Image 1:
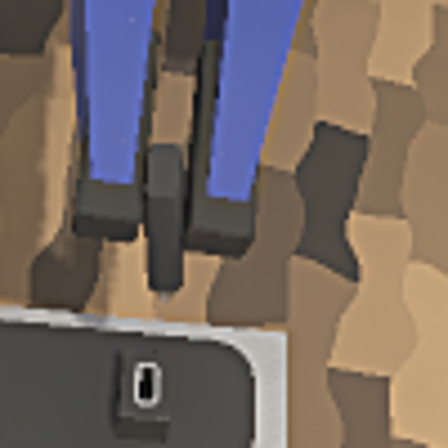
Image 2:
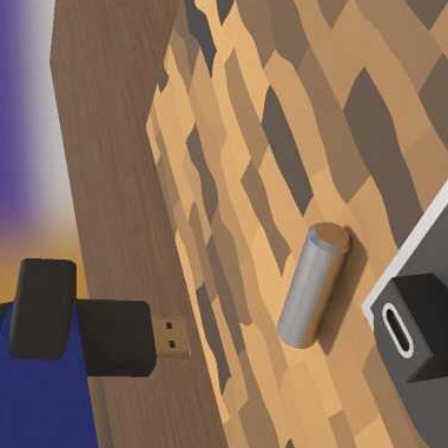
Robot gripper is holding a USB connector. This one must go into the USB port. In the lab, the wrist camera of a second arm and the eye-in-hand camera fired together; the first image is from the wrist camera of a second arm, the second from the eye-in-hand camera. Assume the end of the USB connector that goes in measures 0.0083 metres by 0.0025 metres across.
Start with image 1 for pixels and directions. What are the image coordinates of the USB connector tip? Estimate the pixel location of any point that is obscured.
(167, 283)
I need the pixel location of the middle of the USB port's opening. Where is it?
(147, 383)
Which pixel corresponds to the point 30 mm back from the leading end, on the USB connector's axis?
(163, 182)
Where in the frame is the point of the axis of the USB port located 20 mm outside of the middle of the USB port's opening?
(155, 330)
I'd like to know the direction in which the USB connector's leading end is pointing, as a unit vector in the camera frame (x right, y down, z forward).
[0.08, 0.44, 0.90]
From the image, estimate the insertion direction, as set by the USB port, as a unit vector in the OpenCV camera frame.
[-0.04, 0.51, 0.86]
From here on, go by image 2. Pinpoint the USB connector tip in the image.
(186, 338)
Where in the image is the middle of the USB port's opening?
(397, 330)
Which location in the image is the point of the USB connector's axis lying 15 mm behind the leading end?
(104, 337)
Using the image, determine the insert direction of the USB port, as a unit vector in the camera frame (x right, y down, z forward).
[0.96, -0.06, 0.28]
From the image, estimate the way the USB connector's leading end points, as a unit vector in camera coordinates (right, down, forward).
[0.95, 0.09, 0.29]
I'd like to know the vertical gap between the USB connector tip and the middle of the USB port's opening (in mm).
41.3 mm
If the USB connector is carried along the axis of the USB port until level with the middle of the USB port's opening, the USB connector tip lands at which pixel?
(387, 311)
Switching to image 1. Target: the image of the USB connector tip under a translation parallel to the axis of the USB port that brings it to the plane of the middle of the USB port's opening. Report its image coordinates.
(147, 401)
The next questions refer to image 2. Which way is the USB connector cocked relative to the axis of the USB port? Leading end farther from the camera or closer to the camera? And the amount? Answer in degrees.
Farther, 3 deg
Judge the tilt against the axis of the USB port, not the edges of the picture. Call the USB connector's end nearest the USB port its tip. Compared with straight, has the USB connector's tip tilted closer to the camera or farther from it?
Farther from the camera.
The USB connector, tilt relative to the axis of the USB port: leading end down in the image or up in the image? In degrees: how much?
Down, 8 deg
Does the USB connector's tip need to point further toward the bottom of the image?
No
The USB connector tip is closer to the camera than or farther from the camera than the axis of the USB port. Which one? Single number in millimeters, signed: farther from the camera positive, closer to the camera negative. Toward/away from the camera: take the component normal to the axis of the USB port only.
2.2
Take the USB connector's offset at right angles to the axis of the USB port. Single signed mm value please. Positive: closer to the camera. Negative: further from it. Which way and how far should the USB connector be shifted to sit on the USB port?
2.2
